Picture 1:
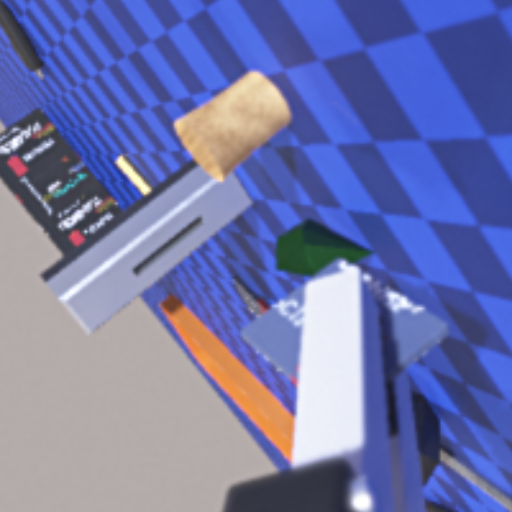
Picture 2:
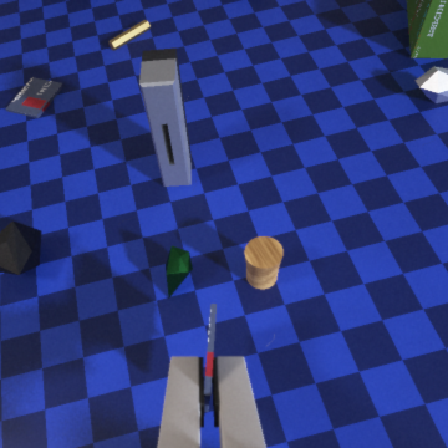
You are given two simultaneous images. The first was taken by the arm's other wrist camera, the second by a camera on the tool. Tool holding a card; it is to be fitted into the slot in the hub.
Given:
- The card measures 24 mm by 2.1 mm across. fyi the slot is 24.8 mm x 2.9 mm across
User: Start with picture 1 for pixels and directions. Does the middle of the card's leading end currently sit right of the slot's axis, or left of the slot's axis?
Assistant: Left
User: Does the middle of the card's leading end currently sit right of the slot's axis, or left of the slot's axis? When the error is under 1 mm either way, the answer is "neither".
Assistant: Left
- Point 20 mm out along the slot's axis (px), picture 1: (196, 266)
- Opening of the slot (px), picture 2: (168, 145)
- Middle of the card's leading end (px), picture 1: (292, 297)
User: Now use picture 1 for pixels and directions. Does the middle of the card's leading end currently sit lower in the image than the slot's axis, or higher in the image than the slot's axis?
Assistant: Higher
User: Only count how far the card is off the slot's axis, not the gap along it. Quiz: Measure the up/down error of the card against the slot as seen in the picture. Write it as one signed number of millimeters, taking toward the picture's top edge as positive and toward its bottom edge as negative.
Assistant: +17.5 mm
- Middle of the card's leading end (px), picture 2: (212, 317)
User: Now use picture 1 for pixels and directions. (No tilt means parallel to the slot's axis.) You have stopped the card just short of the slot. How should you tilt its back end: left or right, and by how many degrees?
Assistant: Left, 2°
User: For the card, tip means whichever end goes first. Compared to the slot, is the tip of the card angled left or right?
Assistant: Left.
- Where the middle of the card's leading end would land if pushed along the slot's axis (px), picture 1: (133, 191)
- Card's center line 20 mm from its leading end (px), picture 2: (208, 369)
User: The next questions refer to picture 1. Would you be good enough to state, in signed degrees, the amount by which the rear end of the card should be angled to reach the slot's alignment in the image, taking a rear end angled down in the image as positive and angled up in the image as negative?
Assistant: -4°
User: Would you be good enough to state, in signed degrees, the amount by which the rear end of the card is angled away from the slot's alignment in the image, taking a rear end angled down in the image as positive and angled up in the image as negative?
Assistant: +4°
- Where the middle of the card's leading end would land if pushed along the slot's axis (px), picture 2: (210, 143)
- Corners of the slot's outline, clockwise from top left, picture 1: (131, 269), (200, 215), (205, 222), (137, 276)
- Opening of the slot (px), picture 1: (169, 245)
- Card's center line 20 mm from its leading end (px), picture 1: (352, 341)
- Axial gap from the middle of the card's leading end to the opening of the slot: 89.8 mm
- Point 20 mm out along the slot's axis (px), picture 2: (166, 177)
